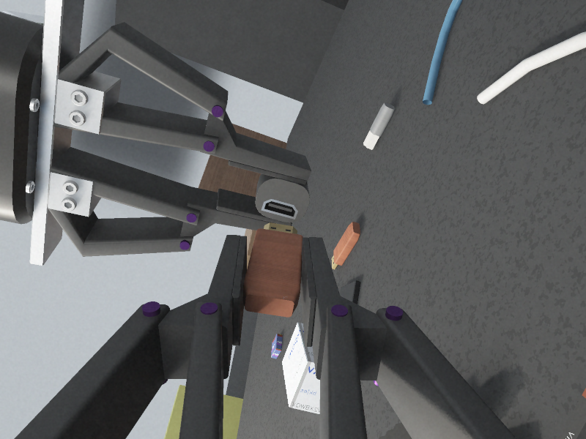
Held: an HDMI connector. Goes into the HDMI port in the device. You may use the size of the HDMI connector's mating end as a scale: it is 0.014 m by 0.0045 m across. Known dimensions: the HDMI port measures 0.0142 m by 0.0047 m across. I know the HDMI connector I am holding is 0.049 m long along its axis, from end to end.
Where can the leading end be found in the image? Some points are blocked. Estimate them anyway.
(280, 228)
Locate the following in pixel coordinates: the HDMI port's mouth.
(280, 208)
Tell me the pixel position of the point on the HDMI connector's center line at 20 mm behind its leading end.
(276, 255)
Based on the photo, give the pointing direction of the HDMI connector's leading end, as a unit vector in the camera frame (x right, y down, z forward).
[0.04, -0.49, 0.87]
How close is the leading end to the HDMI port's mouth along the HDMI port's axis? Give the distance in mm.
19.7 mm
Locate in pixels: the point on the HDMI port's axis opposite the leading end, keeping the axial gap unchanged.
(280, 228)
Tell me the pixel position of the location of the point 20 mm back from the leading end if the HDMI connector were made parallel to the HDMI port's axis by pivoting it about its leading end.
(281, 253)
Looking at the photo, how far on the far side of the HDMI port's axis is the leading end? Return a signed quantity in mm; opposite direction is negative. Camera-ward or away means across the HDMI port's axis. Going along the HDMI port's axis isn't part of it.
0.0
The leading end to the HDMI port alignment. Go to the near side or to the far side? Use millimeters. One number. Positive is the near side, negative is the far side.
0.0
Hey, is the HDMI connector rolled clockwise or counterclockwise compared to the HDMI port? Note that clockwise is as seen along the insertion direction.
Counterclockwise
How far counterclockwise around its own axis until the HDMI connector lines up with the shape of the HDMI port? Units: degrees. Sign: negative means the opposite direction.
-9
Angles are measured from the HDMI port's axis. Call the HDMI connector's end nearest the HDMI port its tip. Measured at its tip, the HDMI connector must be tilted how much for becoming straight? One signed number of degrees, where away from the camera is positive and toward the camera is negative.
+2°
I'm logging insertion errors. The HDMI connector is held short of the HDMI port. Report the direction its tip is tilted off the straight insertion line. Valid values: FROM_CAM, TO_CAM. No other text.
TO_CAM
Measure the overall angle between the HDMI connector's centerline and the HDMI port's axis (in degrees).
5
